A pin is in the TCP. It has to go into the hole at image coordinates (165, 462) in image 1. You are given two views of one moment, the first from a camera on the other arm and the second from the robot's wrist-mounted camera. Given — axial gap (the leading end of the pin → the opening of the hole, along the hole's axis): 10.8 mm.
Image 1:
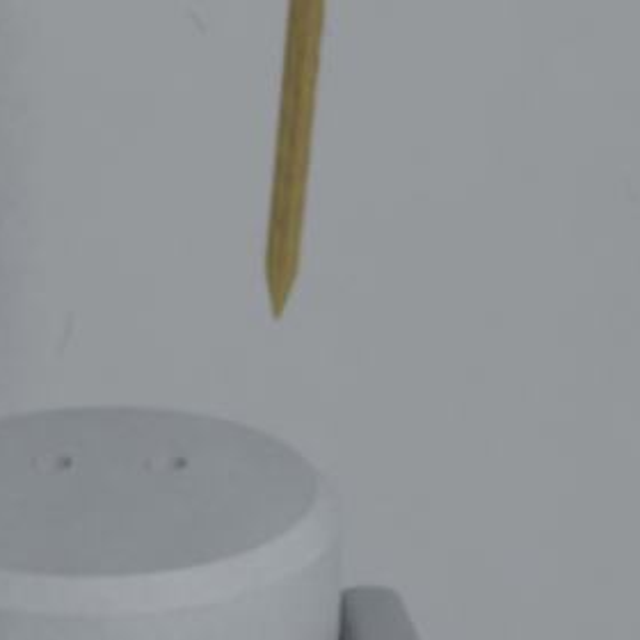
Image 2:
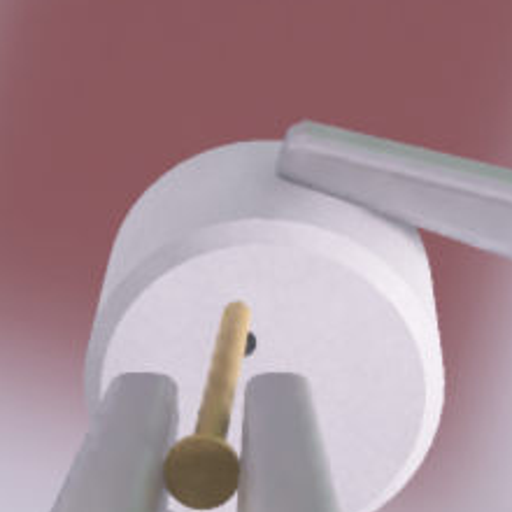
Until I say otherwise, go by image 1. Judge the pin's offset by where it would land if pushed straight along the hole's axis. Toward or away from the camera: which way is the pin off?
Away from the camera
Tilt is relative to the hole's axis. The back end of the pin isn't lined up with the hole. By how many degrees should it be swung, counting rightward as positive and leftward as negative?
-5°
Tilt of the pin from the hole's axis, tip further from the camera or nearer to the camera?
Nearer
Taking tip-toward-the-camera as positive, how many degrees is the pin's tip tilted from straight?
4 degrees
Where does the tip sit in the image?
(276, 319)
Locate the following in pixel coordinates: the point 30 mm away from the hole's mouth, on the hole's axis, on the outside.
(161, 71)
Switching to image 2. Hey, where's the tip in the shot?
(239, 302)
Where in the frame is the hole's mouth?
(240, 343)
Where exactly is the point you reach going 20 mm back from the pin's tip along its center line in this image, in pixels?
(223, 373)
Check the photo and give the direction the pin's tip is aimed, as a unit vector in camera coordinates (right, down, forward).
[0.02, -0.35, 0.93]
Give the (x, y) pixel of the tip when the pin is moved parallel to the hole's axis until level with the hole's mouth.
(243, 259)
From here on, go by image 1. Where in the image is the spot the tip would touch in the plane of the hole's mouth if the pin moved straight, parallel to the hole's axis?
(274, 449)
